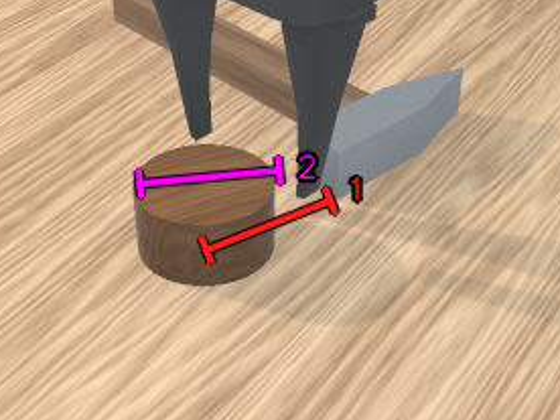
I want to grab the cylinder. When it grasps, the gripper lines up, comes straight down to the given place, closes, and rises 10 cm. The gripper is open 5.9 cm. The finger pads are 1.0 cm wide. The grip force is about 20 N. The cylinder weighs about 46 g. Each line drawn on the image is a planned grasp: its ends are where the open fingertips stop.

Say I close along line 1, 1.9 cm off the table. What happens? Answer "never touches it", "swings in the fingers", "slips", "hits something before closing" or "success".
hits something before closing
